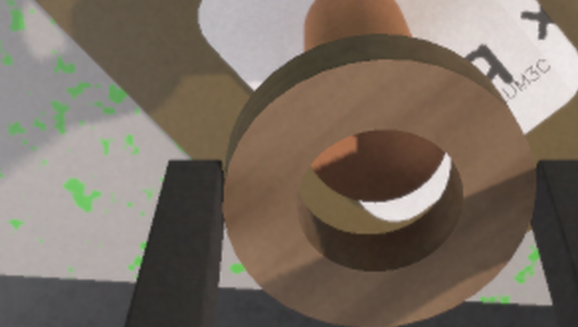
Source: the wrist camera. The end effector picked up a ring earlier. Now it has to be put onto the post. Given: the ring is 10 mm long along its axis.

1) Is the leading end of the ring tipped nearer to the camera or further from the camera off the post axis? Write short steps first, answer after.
Leading end at [372, 169]
10 mm back along its center line: [380, 204]
If it were straight, that would be at [377, 198]
The difference has a component of 6.4 px further from the camera
At about 6.11 px/mm, that's 6.4 / 6.11 = 1.0 mm
Its tail end leans asin(1.0 / 10) = 6° that way, so its leading end points nearer to the camera
=> nearer

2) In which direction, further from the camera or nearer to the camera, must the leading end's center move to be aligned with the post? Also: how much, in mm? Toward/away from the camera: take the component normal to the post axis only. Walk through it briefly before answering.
Leading end at [372, 169], post at [376, 137]
Gap along the axis ≈ 8.7 mm
Pushed straight on, it lands at [368, 146]
Its miss has a component of 7.8 px further from the camera
Scale that way ≈ 5.5 px/mm
Offset = 7.8 / 5.5 = 1.4 mm
=> nearer, 1.4 mm

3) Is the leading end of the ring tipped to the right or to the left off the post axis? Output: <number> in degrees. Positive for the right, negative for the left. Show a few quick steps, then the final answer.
Leading end at [372, 169]
10 mm back along its center line: [380, 204]
If it were straight, that would be at [377, 198]
The difference has a component of 1.5 px to the right
At about 6.82 px/mm, that's 1.5 / 6.82 = 0.2 mm
Its tail end leans asin(0.2 / 10) = 1° that way, so its leading end points to the left
=> -1
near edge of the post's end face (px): [363, 70]
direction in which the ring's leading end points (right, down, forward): [-0.04, -0.40, 0.91]
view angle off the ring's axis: 32°
